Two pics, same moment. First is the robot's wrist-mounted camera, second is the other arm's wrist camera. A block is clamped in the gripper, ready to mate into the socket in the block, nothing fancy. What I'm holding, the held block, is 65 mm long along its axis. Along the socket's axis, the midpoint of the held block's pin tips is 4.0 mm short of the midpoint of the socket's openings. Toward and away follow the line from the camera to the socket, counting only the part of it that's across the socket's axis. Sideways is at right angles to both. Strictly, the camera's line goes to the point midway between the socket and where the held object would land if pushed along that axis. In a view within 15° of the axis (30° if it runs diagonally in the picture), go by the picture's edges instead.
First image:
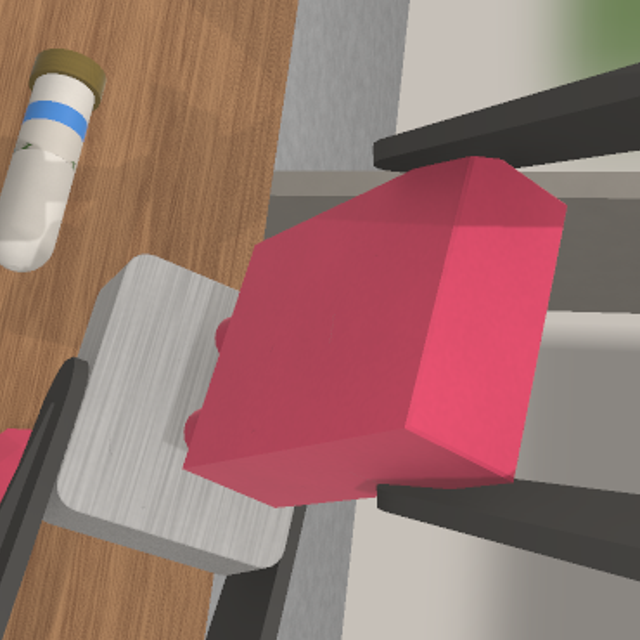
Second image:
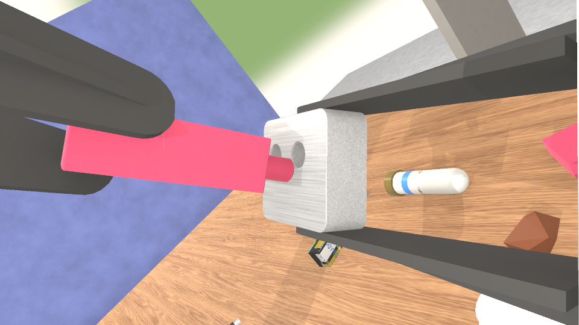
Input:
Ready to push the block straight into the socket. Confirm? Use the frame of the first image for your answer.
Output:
Not yet. Tilt the block's rear end 7° up in the image and 3° closer to the camera, pivoting on its leading end. Move the block 3 mm down in the image and 4 mm farther from the camera. Then guide it straight in.
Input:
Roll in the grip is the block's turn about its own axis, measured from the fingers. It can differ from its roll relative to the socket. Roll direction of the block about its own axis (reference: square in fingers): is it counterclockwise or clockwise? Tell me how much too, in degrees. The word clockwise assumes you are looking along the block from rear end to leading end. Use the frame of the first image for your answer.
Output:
Clockwise, 26°
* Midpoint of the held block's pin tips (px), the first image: (220, 386)
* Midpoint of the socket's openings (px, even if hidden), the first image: (238, 400)
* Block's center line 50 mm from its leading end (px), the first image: (412, 330)
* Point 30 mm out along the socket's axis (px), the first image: (321, 357)
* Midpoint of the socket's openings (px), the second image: (285, 155)
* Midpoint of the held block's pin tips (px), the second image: (276, 169)
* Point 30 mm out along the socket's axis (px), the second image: (205, 153)
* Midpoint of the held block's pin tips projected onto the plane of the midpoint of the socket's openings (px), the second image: (286, 169)
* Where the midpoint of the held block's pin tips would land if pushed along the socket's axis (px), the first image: (211, 392)
